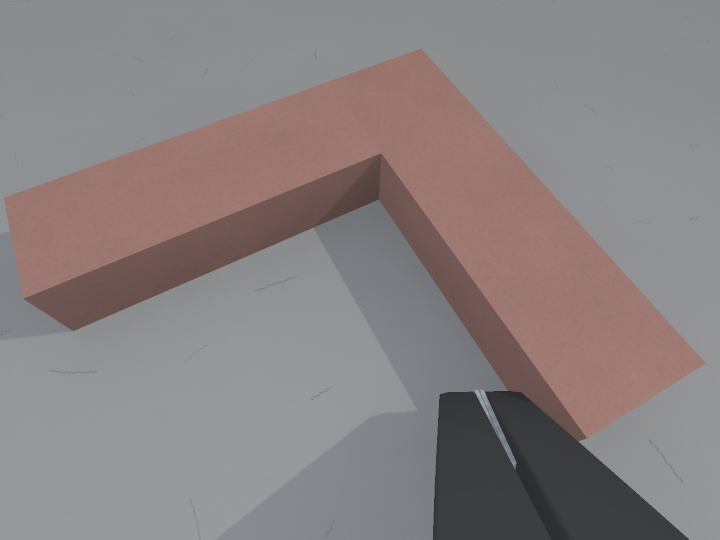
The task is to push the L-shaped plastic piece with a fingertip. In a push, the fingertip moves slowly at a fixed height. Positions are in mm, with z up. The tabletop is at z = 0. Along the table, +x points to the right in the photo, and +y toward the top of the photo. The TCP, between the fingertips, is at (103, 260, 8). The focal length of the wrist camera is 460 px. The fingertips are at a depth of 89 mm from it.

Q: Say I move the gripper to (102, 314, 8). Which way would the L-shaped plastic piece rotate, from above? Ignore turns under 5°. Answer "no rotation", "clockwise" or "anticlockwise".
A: anticlockwise
